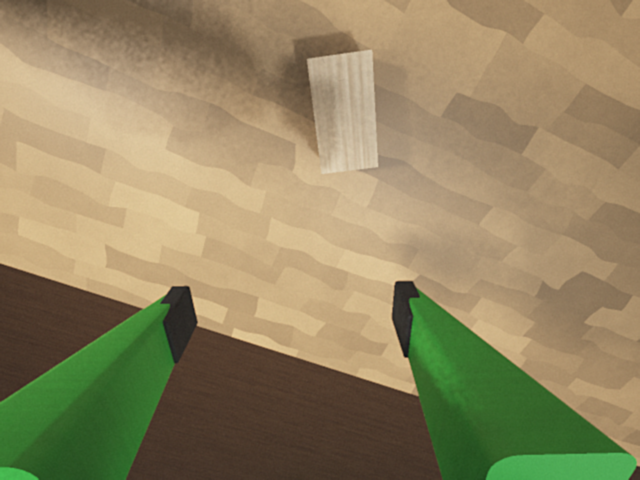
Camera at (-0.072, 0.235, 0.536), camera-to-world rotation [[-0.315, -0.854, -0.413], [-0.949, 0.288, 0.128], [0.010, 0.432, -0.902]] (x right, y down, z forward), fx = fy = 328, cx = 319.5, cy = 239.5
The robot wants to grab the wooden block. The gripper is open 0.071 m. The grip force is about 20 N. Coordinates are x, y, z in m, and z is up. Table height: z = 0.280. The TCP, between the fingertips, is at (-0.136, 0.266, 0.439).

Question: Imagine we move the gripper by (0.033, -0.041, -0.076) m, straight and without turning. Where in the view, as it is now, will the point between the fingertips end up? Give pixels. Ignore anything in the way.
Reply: (355, 140)

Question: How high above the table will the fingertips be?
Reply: 0.083 m

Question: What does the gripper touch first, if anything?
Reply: Nothing
